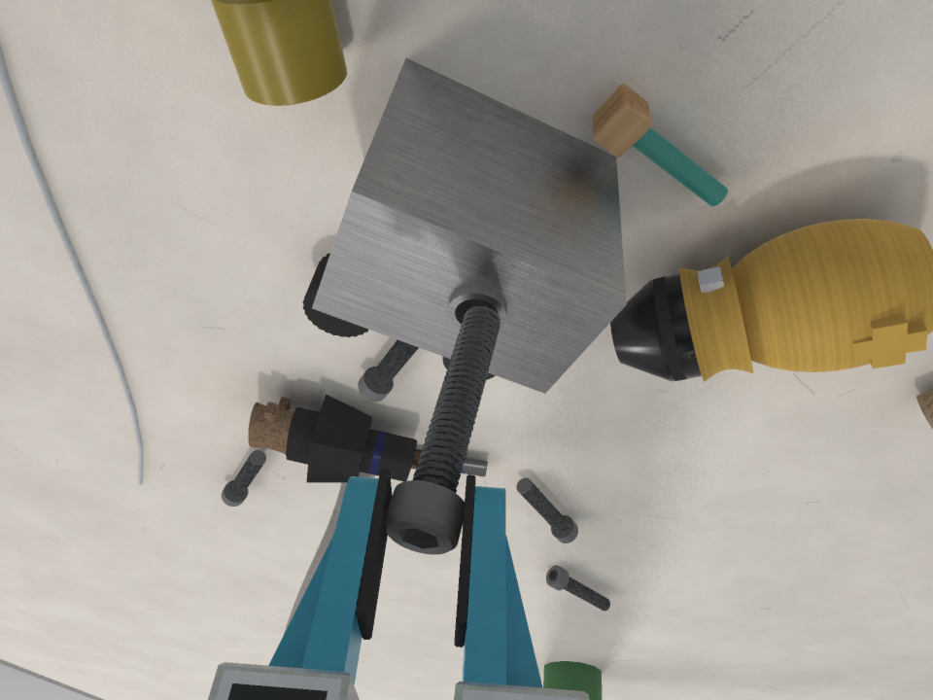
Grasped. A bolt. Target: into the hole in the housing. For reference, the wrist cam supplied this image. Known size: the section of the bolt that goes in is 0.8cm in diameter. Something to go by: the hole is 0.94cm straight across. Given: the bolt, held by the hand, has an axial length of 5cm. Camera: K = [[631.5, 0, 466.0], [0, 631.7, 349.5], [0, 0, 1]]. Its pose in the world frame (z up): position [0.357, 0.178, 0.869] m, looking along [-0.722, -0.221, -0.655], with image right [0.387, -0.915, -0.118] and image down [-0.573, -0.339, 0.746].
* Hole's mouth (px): (476, 314)
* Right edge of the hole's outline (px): (498, 318)
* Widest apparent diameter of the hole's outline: 44 px
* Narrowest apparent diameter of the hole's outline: 30 px
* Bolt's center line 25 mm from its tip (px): (455, 412)
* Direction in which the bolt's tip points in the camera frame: [0.22, -0.73, 0.65]
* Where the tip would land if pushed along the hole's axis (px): (484, 310)

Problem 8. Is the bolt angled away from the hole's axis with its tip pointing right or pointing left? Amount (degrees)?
6° right

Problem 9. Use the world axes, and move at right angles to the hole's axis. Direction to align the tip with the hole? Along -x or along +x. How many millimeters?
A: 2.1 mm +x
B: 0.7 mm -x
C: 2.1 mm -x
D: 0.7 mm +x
C

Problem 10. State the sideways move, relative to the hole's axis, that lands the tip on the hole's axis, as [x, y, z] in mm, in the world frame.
[-2.1, 0.9, 0.0]

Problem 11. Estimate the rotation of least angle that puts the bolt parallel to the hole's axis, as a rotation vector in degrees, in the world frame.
[6, 2, 0]

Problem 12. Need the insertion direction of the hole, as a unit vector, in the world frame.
[0.00, 0.00, -1.00]

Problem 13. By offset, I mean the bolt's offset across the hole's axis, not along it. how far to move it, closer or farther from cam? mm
farther, 1.7 mm

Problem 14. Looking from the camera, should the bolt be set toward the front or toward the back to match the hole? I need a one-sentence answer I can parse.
It should be set toward the back.
